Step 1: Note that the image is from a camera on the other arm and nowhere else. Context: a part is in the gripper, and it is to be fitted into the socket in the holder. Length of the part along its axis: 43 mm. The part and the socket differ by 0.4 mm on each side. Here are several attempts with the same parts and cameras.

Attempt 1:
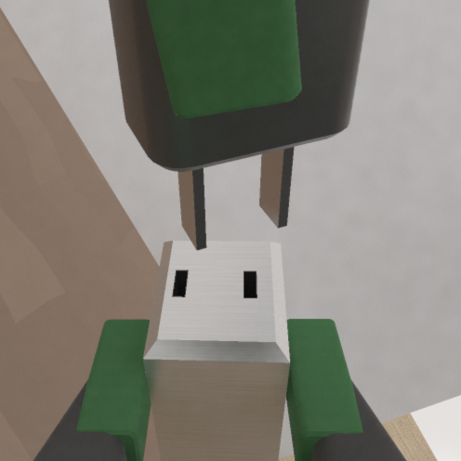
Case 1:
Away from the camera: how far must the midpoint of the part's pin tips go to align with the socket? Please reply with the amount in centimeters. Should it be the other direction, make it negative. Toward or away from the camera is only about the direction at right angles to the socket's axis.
0.7
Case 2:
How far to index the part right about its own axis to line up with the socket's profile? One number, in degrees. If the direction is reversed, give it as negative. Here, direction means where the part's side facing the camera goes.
-25
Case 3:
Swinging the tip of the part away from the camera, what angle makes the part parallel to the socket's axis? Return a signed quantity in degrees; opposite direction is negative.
0
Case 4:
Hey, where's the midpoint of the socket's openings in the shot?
(215, 283)
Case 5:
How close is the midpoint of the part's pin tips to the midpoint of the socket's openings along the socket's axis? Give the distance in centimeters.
1.8 cm

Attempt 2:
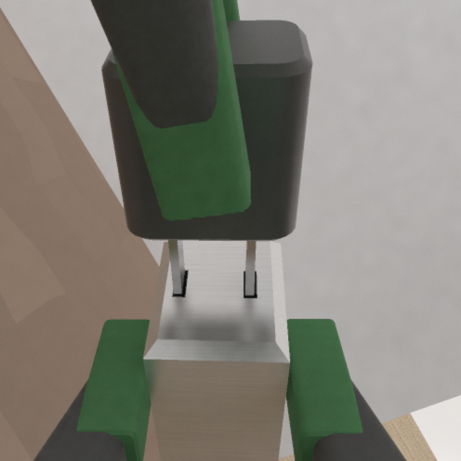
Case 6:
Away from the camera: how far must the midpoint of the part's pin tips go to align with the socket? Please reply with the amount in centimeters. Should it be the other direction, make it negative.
0.0
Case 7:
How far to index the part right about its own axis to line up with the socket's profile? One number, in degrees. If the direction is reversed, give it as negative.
0
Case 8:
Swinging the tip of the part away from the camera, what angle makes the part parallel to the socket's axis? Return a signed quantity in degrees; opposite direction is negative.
0
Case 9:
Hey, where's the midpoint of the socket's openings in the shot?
(215, 283)
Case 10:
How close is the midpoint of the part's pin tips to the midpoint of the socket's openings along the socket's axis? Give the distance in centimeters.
0.0 cm

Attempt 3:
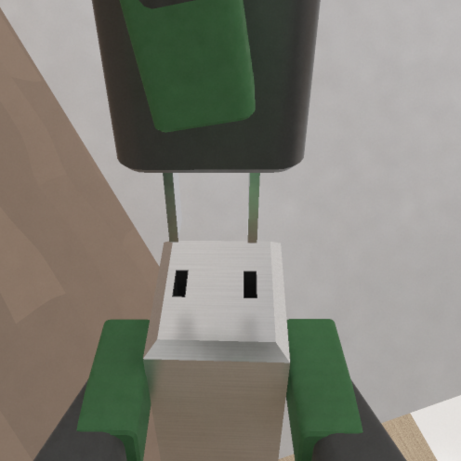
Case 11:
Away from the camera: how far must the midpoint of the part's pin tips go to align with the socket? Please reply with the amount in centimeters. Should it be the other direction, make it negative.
0.0
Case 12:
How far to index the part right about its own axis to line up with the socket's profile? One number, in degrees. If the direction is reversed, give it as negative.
0
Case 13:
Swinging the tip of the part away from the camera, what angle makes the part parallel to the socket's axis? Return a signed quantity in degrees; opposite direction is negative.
0
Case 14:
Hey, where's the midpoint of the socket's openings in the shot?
(215, 283)
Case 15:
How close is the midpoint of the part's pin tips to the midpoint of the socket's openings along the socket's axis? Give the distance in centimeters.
1.2 cm

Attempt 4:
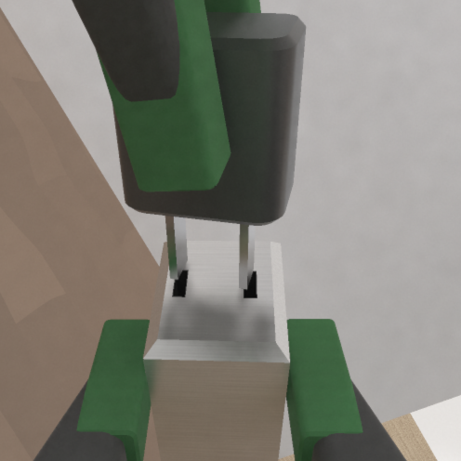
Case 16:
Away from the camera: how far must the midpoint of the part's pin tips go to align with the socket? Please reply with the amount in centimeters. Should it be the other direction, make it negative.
-0.2
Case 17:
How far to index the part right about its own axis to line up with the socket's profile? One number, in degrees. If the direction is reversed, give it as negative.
12
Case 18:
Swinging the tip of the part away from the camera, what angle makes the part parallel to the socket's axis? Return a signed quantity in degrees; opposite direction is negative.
6
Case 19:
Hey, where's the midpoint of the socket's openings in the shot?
(215, 283)
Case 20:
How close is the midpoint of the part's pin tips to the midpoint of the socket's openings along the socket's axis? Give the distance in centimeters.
0.1 cm
